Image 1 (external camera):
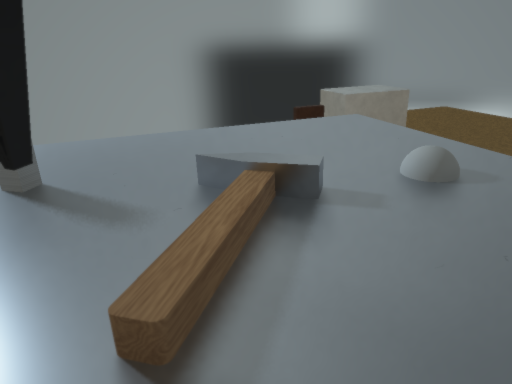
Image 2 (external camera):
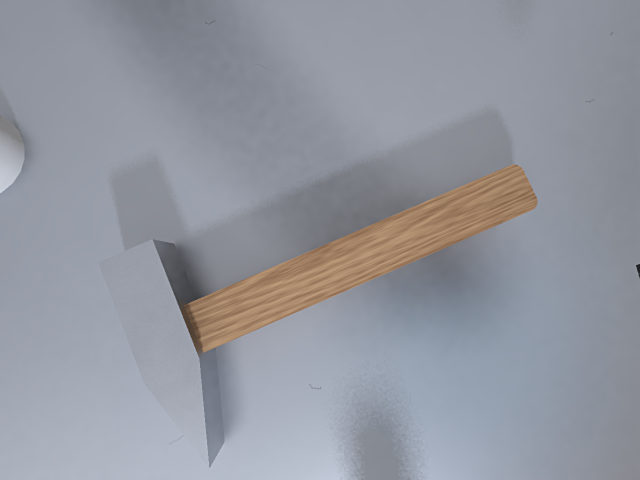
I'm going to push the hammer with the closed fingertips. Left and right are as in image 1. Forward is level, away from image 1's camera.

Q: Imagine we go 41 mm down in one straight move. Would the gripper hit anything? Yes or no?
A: No
